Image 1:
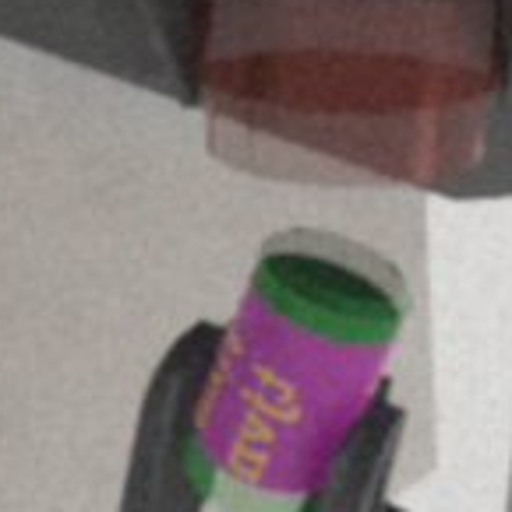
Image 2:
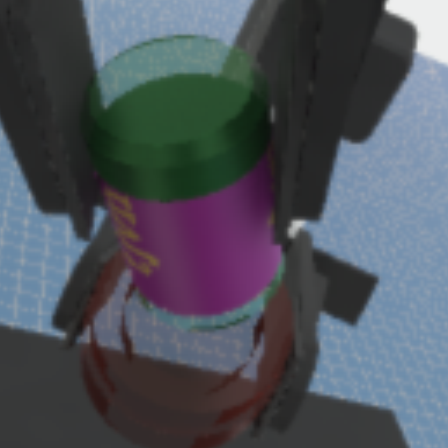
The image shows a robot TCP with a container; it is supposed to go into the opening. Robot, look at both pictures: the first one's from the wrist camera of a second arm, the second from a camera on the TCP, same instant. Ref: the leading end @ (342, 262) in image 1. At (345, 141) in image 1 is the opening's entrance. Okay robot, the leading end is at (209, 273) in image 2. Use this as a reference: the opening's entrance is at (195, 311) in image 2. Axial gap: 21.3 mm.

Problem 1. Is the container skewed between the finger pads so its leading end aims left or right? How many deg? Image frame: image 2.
right, 7°

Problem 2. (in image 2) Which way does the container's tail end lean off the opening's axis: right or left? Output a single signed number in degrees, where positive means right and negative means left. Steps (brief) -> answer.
Leading end at (209, 273)
30 mm back along its center line: (183, 150)
If it were straight, that would be at (246, 173)
The difference has a component of 68.3 px left
At about 6.98 px/mm, that's 68.3 / 6.98 = 9.8 mm
Its tail end leans asin(9.8 / 30) = 19° that way, so its leading end points right
=> -19
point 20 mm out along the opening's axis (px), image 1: (340, 262)
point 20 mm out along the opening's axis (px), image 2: (213, 263)
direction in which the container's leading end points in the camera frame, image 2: [0.11, 0.65, 0.75]
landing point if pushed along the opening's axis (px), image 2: (190, 323)
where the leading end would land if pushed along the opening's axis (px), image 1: (347, 136)
